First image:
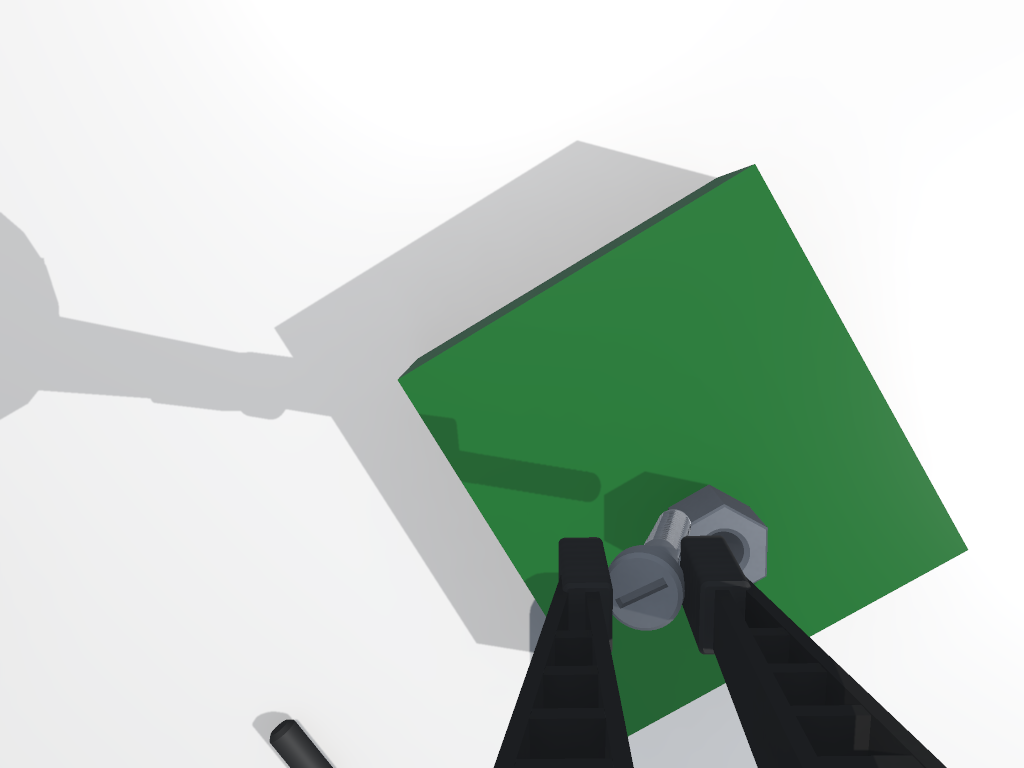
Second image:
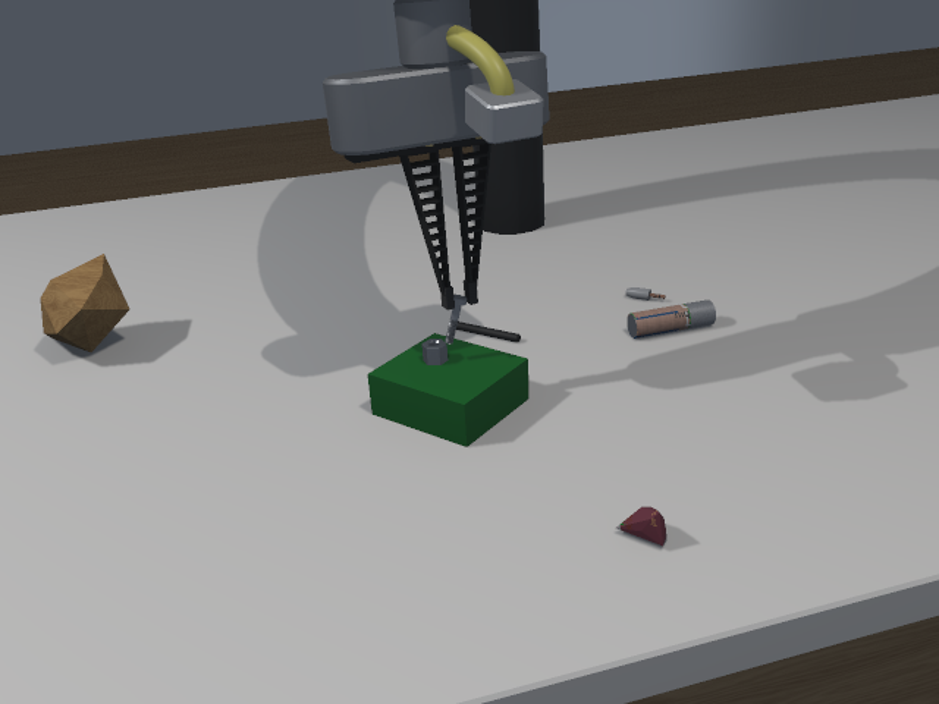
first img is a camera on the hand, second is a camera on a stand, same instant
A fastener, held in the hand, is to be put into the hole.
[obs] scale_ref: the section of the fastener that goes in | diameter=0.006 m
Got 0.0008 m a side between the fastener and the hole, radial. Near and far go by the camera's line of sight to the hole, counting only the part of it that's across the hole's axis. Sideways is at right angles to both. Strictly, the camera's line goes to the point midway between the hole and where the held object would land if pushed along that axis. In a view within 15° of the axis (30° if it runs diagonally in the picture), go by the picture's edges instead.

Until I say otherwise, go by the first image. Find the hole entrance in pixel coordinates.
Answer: [723, 553]
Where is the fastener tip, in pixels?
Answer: [674, 524]
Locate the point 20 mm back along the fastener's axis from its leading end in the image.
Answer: [657, 560]
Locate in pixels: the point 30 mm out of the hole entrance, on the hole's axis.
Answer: [769, 622]
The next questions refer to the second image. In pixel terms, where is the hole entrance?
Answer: [434, 343]
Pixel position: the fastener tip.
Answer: [448, 342]
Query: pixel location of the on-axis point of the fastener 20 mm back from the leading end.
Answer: [454, 316]
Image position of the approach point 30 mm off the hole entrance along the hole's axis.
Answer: [431, 304]
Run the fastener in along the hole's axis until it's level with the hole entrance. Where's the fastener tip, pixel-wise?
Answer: [448, 343]
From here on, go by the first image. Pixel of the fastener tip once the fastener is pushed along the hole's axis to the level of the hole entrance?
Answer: [673, 523]
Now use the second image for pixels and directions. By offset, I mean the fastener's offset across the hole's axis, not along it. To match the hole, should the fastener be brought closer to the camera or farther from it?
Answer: Farther
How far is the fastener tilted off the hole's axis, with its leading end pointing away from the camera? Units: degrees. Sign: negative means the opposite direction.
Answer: -5
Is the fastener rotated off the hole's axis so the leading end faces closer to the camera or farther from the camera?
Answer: closer
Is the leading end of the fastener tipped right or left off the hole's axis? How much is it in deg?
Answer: 16° left
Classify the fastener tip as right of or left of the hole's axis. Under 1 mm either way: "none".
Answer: right
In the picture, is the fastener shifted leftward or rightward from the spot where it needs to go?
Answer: It's shifted rightward.
